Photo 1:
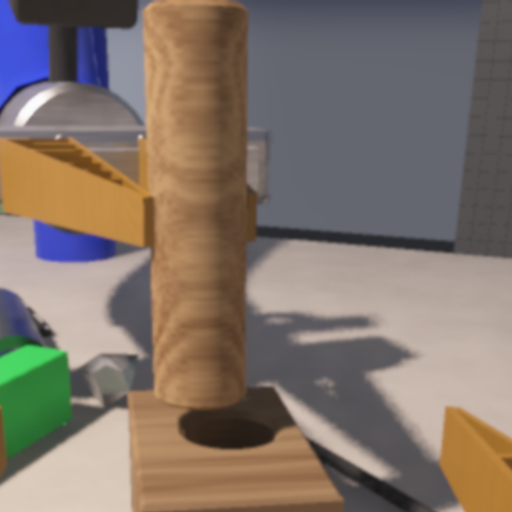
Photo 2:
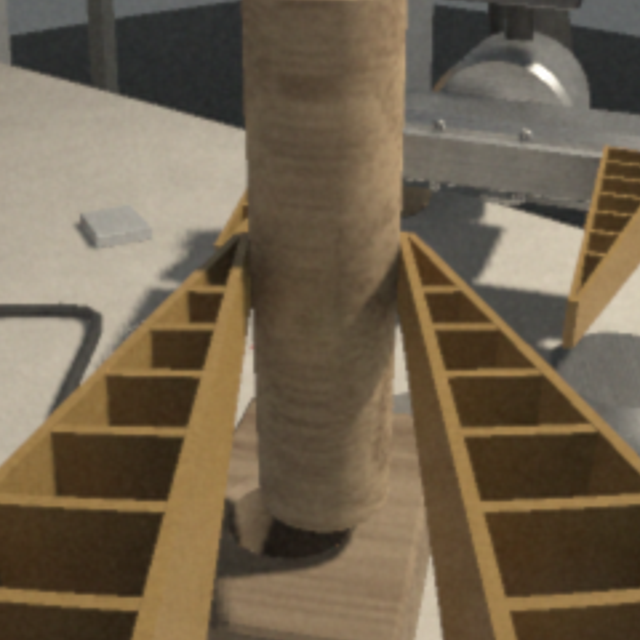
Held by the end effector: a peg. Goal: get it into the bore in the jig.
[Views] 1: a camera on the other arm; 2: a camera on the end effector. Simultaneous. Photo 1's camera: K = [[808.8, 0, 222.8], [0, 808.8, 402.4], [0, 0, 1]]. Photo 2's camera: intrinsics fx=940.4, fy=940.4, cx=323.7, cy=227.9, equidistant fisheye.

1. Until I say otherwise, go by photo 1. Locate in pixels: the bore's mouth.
(230, 428)
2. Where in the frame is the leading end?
(200, 396)
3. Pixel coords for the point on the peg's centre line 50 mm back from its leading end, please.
(198, 227)
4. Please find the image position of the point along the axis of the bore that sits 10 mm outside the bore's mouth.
(230, 397)
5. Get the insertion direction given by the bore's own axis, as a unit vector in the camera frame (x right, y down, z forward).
[-0.01, 0.94, 0.35]
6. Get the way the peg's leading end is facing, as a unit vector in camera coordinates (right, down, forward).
[0.00, 0.95, 0.32]
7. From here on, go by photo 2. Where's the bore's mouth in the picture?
(289, 511)
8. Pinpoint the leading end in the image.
(324, 493)
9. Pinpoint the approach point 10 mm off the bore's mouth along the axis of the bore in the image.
(288, 476)
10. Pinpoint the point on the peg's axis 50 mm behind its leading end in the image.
(324, 285)
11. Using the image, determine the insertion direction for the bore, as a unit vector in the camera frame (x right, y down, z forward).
[0.00, 0.93, 0.36]
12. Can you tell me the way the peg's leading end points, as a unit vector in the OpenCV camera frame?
[0.00, 0.91, 0.40]
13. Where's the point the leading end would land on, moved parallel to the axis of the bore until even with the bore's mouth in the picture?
(324, 527)
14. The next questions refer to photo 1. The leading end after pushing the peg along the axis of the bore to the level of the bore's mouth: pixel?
(200, 425)
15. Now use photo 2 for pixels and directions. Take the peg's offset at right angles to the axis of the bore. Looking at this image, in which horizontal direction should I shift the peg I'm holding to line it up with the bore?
To the left.
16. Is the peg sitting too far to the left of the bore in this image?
No
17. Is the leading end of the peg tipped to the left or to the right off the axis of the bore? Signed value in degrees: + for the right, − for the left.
0
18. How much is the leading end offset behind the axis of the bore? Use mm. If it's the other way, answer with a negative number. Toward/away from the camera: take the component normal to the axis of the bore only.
-5.5
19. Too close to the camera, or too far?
Too close.
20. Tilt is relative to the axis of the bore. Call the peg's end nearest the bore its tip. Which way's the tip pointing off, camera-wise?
Away from the camera.
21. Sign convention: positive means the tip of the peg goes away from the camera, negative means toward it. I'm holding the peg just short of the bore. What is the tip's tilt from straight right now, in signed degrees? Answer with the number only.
2
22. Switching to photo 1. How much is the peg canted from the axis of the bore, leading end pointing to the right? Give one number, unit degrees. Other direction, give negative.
1
